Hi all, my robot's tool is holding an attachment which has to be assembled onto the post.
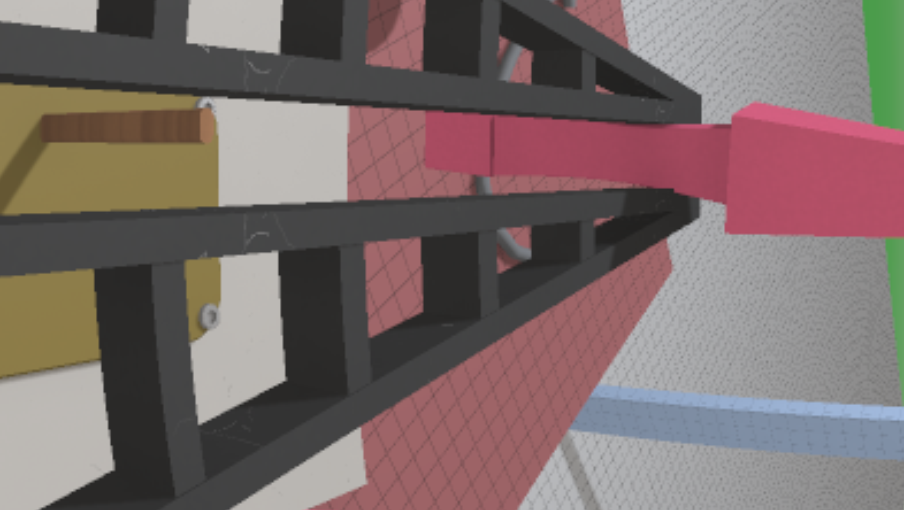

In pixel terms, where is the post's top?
(206, 125)
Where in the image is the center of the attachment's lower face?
(437, 128)
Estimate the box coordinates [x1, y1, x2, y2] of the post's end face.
[199, 108, 213, 143]
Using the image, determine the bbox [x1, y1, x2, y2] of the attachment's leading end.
[423, 90, 450, 168]
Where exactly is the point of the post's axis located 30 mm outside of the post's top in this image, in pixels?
(331, 124)
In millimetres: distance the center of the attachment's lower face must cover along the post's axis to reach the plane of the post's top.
47.6 mm
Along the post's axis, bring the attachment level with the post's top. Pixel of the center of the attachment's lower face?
(221, 130)
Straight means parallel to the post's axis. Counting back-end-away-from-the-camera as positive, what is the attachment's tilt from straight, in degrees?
8.1 degrees
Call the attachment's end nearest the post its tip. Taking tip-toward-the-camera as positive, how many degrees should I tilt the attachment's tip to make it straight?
-8.1 degrees
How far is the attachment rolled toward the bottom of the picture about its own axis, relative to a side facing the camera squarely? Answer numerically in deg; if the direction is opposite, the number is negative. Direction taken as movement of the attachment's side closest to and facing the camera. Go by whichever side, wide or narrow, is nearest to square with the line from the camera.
12.3
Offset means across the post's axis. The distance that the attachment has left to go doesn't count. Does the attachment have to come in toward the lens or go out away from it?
in
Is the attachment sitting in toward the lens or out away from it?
out
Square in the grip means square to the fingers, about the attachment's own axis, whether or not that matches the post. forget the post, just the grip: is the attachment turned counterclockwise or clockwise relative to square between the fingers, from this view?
counterclockwise
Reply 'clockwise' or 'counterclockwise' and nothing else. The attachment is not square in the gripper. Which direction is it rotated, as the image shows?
counterclockwise
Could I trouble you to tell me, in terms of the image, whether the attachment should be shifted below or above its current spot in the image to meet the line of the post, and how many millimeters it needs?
Above, 0.8 mm
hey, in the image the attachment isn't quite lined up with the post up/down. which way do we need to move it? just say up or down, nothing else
up
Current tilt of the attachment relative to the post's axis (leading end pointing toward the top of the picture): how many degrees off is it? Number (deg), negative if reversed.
6.3
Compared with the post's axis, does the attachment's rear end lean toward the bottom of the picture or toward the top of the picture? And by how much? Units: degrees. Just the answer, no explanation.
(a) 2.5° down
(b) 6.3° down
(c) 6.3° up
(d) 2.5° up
b
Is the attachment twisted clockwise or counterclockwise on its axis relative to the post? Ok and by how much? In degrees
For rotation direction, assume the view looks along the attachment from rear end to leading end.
Counterclockwise, 10.1°
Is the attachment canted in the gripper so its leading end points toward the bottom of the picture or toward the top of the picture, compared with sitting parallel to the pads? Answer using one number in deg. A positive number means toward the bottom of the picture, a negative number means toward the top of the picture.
-6.0
